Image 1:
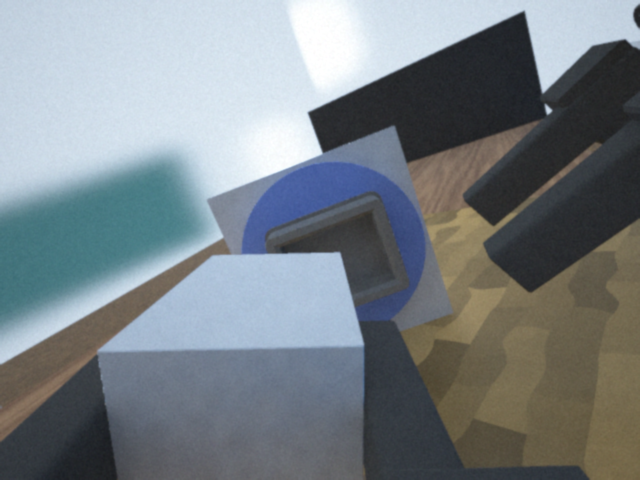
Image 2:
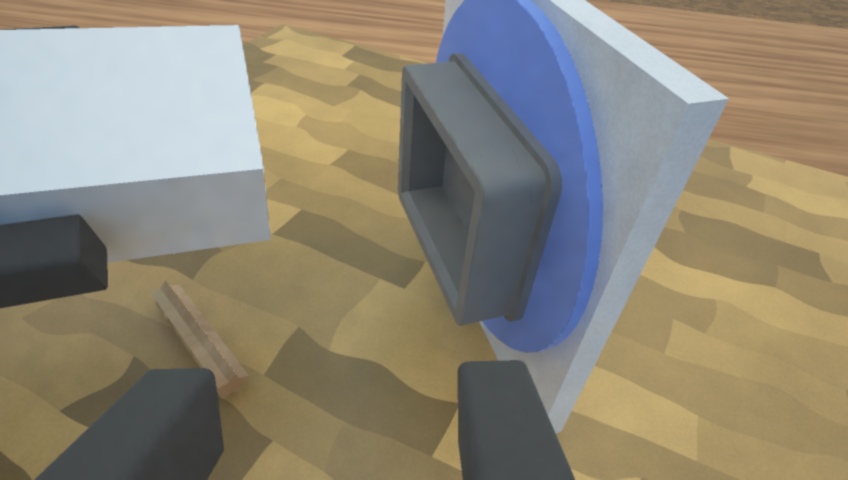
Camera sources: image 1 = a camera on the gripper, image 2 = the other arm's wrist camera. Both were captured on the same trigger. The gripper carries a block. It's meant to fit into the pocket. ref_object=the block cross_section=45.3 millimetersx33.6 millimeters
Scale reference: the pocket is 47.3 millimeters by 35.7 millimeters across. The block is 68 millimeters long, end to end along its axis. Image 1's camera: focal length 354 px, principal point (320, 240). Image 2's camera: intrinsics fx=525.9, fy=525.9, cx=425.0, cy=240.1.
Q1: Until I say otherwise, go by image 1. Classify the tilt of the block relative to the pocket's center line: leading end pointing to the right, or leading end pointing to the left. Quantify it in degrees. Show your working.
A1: Leading end at (278, 298)
50 mm back along its center line: (254, 377)
If it were straight, that would be at (256, 385)
The difference has a component of 1.9 px to the left
At about 4.4 px/mm, that's 1.9 / 4.4 = 0.4 mm
Its tail end leans asin(0.4 / 50) = 0° that way
Final answer: 0°
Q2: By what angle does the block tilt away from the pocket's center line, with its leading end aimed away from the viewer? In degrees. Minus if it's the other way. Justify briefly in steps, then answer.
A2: Leading end at (278, 298)
50 mm back along its center line: (254, 377)
If it were straight, that would be at (256, 385)
The difference has a component of 7.4 px toward the viewer
At about 3.85 px/mm, that's 7.4 / 3.85 = 1.9 mm
Its tail end leans asin(1.9 / 50) = 2° that way, so its leading end points away from the viewer
Final answer: 2
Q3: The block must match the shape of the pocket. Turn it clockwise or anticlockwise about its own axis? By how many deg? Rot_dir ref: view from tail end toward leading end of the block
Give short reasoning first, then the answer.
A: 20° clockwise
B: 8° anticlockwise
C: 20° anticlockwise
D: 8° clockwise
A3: Across its leading end, its midline runs from (216, 299) to (340, 297)
Matched to the pocket, that would run from (221, 319) to (336, 277)
So it's rolled about 20° clockwise
Final answer: C
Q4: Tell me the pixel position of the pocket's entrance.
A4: (338, 264)
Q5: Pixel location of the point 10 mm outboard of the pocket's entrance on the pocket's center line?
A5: (340, 271)
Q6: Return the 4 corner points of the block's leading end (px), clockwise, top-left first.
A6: (213, 255), (340, 252), (340, 339), (220, 342)
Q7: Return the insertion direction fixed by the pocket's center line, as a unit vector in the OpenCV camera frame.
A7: [-0.01, -0.24, 0.97]
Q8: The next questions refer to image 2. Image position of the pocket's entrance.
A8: (429, 192)
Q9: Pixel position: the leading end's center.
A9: (255, 136)
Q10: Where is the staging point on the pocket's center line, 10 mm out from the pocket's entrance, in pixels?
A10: (394, 198)
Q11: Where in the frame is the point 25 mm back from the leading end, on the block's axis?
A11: (152, 144)
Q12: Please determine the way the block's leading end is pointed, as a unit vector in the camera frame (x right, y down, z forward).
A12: [0.94, -0.15, 0.30]
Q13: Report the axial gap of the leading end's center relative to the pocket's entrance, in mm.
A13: 42.3 mm
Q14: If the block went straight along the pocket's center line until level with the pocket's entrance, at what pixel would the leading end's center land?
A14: (406, 119)
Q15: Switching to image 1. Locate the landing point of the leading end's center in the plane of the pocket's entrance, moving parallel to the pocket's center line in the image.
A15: (287, 263)
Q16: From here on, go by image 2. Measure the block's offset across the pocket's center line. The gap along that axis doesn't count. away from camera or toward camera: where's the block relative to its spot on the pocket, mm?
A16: away from camera, 13.1 mm
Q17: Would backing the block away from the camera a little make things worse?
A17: Yes
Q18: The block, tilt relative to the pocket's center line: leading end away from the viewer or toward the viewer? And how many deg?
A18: Away, 2°
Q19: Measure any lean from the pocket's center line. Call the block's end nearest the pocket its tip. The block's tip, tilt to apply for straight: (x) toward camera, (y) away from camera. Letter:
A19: x
